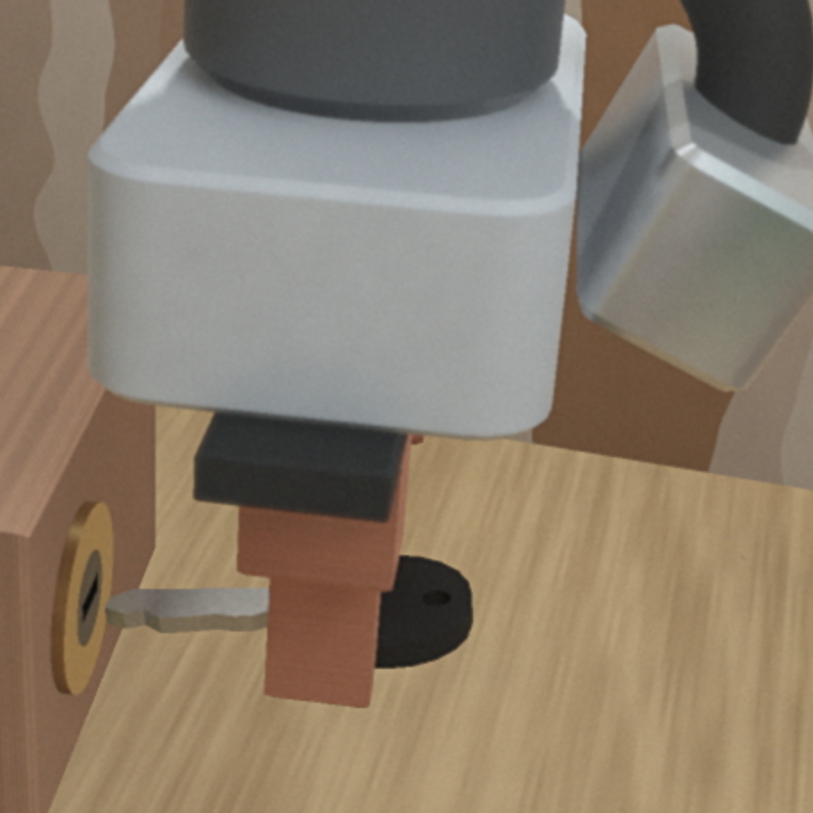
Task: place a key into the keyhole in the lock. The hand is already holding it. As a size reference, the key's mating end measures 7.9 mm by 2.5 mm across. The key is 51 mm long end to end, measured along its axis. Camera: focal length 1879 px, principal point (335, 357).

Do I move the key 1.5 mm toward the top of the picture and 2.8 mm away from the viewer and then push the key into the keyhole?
Not yet. Swing the key's back end 7° toward the bottom of the picture, pivoting on its tip. Twist it 4° anticlockwise, as seen from its back end. Then make that move, and slide it straight in.
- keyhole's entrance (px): (89, 598)
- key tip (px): (107, 611)
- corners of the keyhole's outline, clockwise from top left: (97, 571), (97, 590), (82, 624), (81, 606)
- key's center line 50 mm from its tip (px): (463, 609)
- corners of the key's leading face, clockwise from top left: (108, 599), (110, 614), (106, 623), (104, 607)
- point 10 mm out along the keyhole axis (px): (158, 606)
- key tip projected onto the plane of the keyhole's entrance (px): (84, 608)
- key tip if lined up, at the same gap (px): (112, 600)
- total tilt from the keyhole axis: 7°
